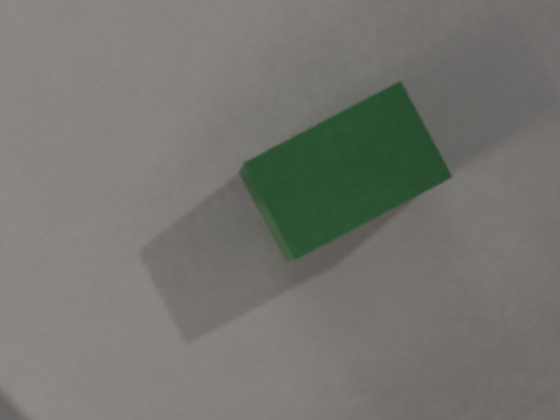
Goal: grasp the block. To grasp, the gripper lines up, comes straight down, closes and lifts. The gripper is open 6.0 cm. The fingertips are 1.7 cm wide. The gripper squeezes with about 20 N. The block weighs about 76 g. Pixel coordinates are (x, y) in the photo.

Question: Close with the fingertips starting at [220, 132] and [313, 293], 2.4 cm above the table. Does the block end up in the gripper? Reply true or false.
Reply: true
